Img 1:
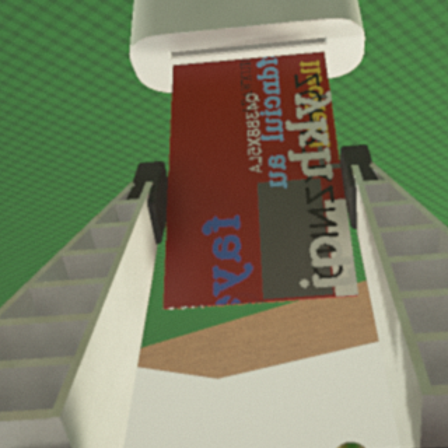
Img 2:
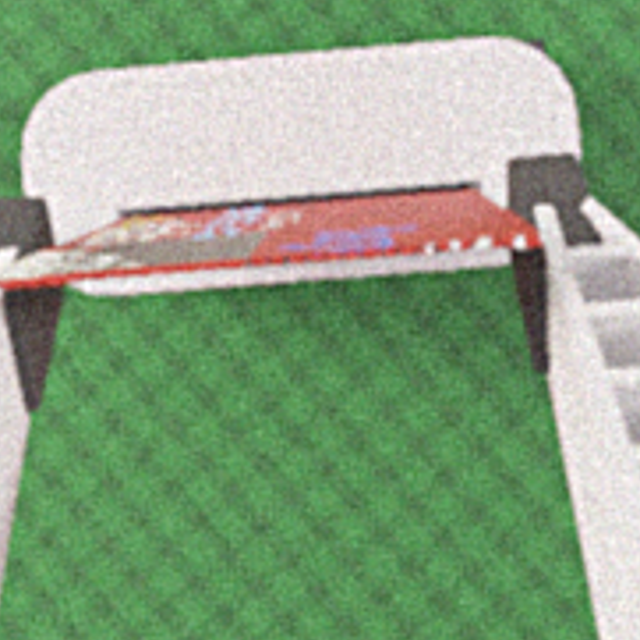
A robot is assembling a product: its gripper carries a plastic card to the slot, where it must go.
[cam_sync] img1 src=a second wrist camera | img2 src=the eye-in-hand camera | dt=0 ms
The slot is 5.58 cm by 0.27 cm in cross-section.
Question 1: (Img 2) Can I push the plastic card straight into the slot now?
Yes. It's lined up and straight, so guide it straight in.
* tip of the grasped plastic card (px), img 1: [248, 58]
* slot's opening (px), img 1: [247, 48]
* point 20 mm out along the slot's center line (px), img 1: [250, 93]
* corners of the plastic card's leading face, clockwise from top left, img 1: [176, 64], [320, 50], [320, 52], [177, 65]
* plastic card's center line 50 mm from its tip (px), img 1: [254, 185]
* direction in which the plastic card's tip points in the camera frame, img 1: [-0.04, -0.84, 0.55]
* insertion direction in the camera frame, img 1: [-0.05, -0.83, 0.55]
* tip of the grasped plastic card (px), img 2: [297, 207]
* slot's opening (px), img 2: [298, 204]
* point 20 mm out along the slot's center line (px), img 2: [291, 213]
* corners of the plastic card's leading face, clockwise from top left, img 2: [127, 218], [469, 190], [469, 196], [127, 224]
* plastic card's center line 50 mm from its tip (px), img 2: [278, 233]
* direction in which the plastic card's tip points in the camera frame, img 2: [0.05, 0.02, 1.00]
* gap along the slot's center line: 4.7 mm
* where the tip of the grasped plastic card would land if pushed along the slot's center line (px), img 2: [299, 205]
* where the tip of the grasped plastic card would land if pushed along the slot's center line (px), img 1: [247, 48]
